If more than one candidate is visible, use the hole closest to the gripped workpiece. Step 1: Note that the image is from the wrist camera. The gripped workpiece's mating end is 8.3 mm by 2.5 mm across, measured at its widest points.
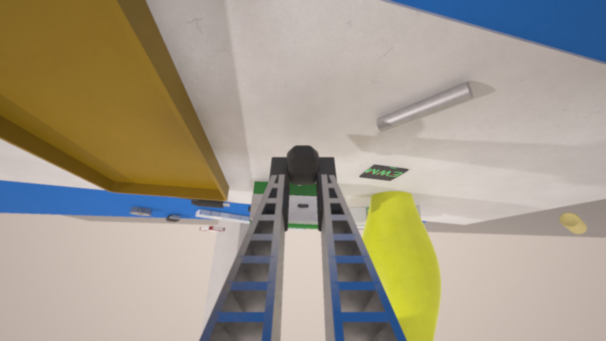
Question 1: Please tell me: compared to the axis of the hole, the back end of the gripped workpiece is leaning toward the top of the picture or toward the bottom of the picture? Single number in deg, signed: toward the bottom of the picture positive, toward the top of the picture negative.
0.0
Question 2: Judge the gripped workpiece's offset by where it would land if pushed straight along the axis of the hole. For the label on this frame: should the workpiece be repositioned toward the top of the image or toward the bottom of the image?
Top
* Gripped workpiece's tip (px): (303, 183)
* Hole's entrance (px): (303, 205)
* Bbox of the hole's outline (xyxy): [297, 204, 308, 207]
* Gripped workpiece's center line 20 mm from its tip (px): (302, 169)
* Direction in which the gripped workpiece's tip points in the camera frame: [0.01, 0.36, 0.93]
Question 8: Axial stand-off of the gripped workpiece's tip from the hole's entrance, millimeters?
Unclear from nearly end-on: roughly 53 to 75 mm. A look from the side would help.
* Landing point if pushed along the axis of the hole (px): (303, 209)
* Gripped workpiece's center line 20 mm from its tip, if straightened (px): (303, 169)
